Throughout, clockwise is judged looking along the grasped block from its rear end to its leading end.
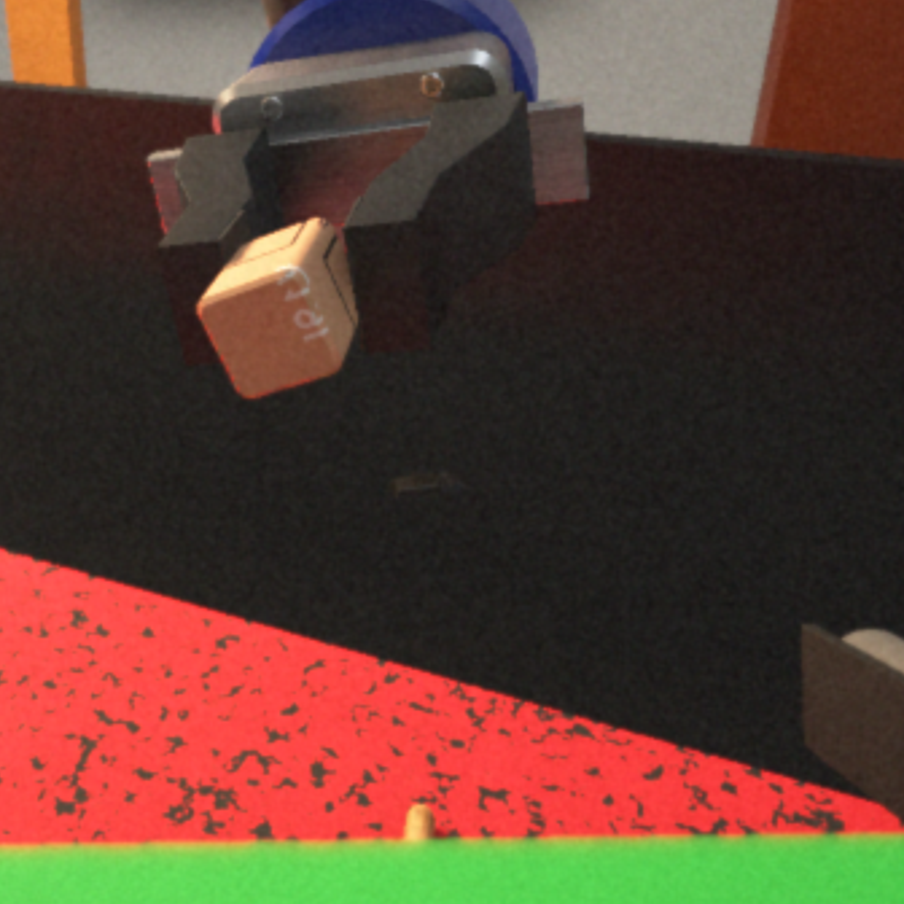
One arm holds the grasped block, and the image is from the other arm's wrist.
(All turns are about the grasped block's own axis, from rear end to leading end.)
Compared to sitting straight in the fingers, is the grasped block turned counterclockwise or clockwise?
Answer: clockwise
